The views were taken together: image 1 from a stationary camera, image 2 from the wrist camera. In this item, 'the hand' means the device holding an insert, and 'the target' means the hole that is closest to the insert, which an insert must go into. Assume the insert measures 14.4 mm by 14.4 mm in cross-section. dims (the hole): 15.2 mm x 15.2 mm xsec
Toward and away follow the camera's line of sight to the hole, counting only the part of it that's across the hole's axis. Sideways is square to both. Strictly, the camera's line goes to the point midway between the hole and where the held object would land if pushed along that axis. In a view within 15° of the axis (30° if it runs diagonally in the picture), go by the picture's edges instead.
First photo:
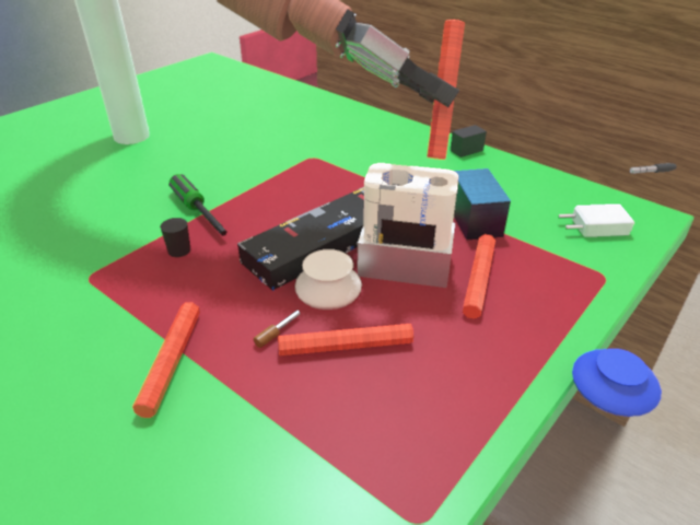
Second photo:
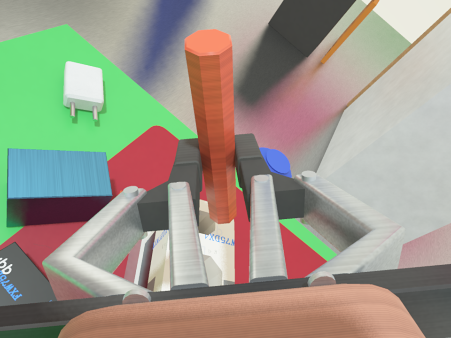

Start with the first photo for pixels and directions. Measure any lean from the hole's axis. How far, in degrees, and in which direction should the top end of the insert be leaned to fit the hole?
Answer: 2° to the left

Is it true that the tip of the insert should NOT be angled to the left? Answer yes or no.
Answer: yes

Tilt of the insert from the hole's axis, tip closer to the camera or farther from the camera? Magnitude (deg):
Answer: 31 degrees closer

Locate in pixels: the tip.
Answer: (436, 158)

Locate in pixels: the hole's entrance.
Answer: (438, 181)

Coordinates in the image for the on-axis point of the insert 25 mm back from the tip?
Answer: (440, 125)

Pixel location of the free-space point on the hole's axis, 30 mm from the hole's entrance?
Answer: (441, 146)

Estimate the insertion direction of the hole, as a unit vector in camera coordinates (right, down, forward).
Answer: [0.00, 0.79, 0.61]

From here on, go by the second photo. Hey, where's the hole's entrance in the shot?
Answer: (203, 222)

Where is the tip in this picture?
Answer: (222, 212)

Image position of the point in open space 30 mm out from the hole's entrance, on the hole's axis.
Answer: (228, 198)

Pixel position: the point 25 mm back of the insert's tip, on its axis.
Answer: (220, 185)

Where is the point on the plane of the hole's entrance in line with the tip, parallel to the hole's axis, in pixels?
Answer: (206, 228)

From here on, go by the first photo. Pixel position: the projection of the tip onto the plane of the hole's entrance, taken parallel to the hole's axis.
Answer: (433, 182)

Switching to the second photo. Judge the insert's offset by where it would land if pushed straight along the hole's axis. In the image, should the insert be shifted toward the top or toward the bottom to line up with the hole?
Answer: Toward the top

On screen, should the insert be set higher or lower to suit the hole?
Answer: higher
